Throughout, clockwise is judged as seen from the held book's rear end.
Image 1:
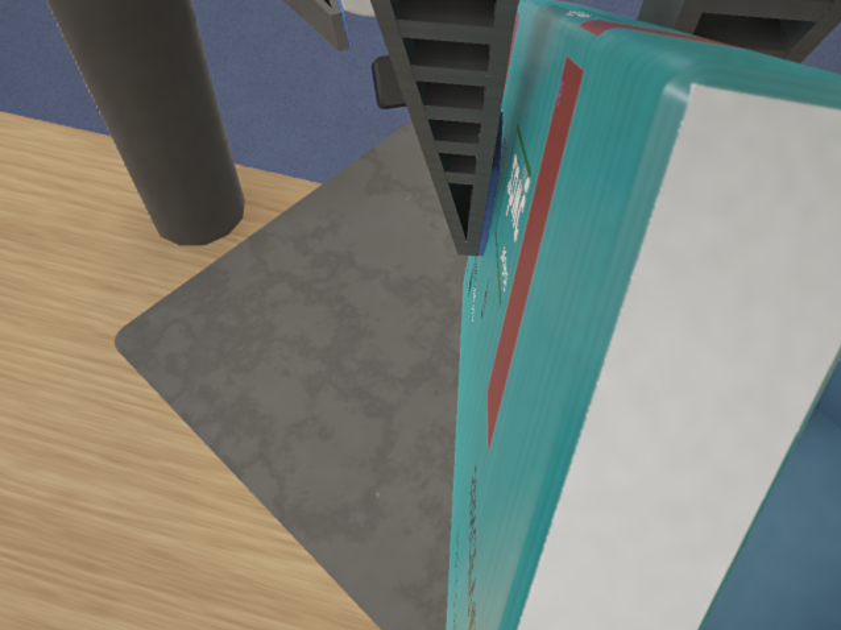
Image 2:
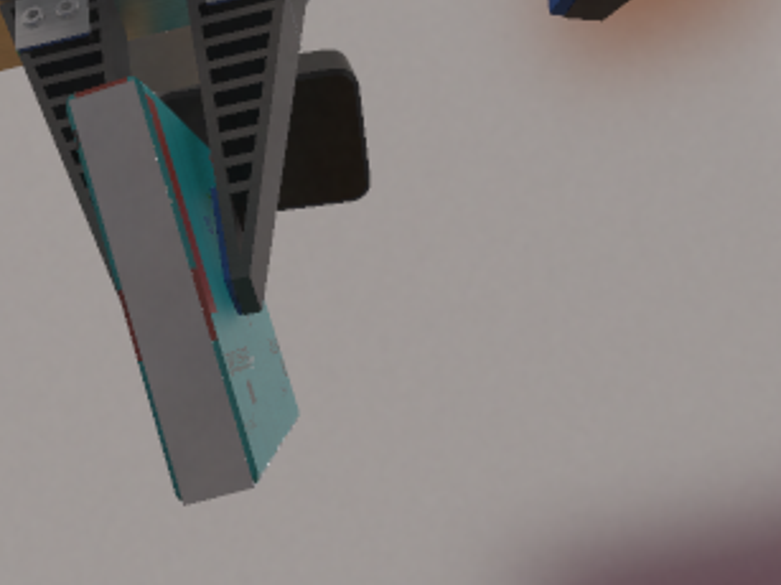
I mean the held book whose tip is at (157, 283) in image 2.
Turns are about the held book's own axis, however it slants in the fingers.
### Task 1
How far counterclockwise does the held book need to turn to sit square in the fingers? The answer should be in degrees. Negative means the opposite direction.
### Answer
+5
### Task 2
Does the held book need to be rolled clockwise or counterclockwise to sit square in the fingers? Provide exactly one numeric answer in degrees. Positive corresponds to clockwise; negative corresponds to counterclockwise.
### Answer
-5
